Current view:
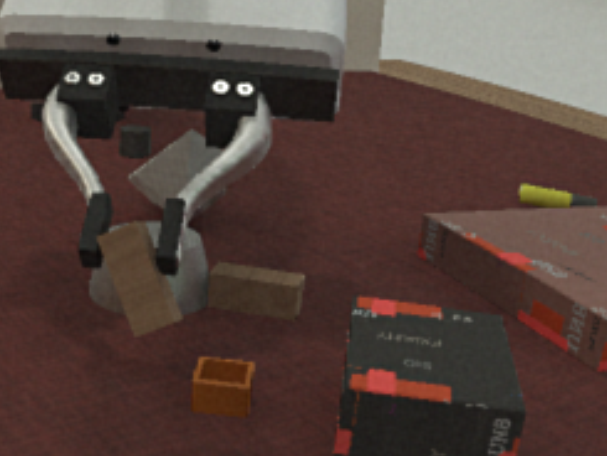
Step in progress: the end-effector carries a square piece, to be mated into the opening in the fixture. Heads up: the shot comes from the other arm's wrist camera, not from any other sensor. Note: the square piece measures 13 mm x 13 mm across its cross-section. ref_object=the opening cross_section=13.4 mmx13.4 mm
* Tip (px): (159, 327)
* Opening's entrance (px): (224, 371)
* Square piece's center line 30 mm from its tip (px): (123, 236)
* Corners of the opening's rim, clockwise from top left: (204, 358), (248, 363), (245, 383), (198, 378)
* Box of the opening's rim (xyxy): [198, 358, 248, 383]
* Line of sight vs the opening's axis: 64 degrees
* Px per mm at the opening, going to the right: 3.4
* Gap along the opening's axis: 5.0 mm
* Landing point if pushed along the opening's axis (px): (158, 342)
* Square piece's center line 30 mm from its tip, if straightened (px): (163, 234)

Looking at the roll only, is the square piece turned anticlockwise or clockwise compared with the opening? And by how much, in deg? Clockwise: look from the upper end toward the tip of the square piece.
Unclear from this view: somewhere between 11 degrees clockwise and 16 degrees anticlockwise. A closer look or another angle would help.

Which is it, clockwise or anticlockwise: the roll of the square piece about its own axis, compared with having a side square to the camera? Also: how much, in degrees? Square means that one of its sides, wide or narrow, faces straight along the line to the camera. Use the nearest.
Can't tell exactly from this view: somewhere between 28 degrees clockwise and 0 degrees. I'd look again from closer, or from another side.

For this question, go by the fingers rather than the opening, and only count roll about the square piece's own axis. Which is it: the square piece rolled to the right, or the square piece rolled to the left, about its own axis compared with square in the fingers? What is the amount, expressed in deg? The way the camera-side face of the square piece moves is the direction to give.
Hard to tell from this view: somewhere between 24 degrees left and 3 degrees right. I'd look again from closer, or from another side.

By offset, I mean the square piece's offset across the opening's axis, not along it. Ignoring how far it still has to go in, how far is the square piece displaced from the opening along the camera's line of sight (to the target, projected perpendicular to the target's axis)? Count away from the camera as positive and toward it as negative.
+16.9 mm

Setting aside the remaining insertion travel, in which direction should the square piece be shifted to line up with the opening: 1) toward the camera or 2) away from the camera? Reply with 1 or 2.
1

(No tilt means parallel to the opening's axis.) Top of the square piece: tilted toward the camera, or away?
Away

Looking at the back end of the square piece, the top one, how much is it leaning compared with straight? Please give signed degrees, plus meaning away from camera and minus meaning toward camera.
+22°
